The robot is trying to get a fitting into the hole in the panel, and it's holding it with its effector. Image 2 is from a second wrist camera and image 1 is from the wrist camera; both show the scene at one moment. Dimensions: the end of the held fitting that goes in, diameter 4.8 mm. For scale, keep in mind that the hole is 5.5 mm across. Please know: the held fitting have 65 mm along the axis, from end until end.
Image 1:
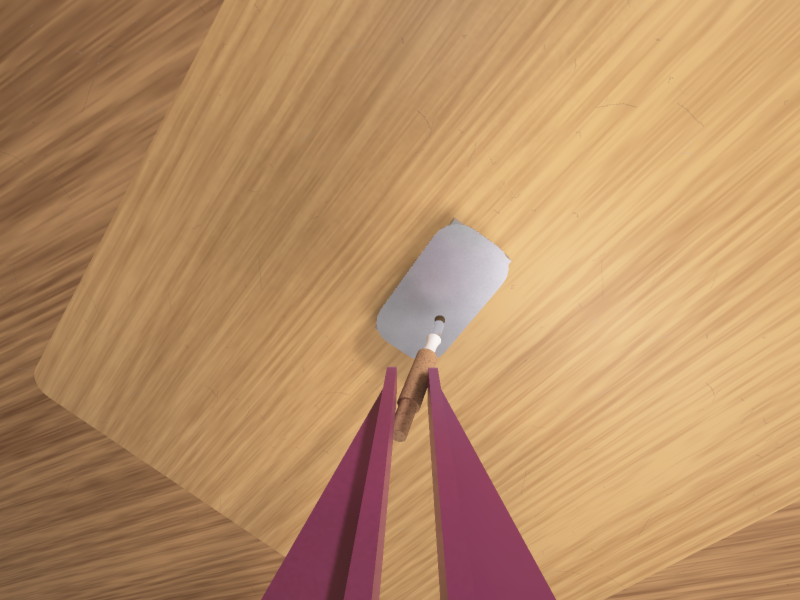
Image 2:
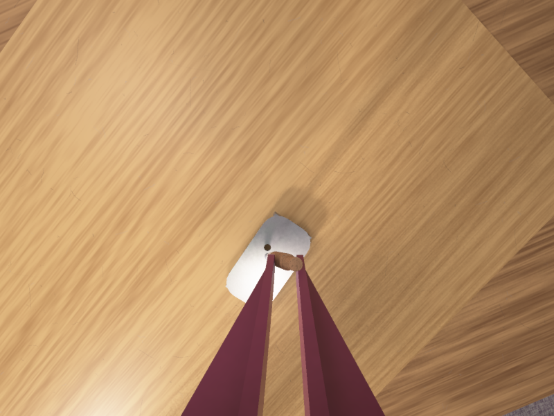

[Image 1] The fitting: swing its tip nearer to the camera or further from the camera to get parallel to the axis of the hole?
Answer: further
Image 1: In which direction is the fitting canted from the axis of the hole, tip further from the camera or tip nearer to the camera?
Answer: nearer
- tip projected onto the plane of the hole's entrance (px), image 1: (440, 314)
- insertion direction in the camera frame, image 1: [0.12, -0.35, 0.93]
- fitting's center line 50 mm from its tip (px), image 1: (409, 403)
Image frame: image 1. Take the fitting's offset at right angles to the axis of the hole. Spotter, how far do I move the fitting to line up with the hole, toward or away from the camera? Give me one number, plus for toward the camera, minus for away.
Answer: -3.1 mm
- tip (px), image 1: (439, 324)
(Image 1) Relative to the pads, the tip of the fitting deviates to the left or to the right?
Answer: right
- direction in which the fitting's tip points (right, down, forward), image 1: [0.31, -0.57, 0.76]
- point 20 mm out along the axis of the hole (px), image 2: (267, 256)
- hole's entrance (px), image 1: (439, 320)
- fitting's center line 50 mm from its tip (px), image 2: (287, 261)
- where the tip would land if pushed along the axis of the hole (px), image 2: (267, 251)
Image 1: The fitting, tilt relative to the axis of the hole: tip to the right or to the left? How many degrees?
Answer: right, 12°
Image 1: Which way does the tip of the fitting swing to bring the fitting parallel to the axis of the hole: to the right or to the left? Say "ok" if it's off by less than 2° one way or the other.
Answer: left
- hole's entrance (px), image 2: (267, 247)
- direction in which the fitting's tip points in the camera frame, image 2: [-0.25, 0.11, 0.96]
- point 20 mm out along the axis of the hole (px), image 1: (438, 337)
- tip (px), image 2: (267, 256)
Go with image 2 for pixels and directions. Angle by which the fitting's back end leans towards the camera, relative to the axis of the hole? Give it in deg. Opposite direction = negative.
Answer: 15
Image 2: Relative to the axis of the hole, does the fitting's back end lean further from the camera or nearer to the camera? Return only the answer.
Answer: nearer
